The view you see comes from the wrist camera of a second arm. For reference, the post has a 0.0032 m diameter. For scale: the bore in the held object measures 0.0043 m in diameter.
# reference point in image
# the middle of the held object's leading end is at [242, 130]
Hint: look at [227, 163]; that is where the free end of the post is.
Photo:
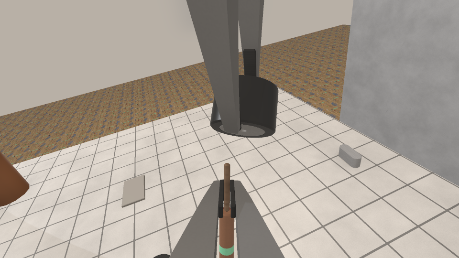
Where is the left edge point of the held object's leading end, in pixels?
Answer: [209, 126]
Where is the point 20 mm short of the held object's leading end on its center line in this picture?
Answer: [246, 92]
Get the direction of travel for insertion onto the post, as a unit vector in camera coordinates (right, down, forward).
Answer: [-0.01, 0.98, 0.20]
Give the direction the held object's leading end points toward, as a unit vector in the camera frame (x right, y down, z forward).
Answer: [-0.12, 0.96, -0.24]
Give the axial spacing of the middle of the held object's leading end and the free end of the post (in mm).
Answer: 18.1 mm
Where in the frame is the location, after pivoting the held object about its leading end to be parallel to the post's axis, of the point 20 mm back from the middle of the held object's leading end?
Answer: [242, 88]
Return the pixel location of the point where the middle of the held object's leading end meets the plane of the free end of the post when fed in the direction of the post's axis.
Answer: [241, 165]
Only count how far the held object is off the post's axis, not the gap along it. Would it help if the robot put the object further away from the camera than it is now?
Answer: Yes
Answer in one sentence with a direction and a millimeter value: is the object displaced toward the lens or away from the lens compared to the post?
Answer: It is displaced 3.1 mm toward the lens.
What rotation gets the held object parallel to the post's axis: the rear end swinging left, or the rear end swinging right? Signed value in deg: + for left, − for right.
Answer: 6
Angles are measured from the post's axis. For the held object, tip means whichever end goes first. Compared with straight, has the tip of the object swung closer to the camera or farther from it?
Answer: closer
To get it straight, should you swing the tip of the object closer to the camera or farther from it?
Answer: farther
